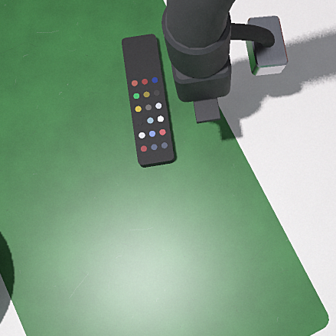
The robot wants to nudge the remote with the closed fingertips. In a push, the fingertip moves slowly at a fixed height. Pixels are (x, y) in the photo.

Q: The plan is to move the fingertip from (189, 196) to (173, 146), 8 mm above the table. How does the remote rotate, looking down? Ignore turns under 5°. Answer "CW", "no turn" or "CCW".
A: no turn
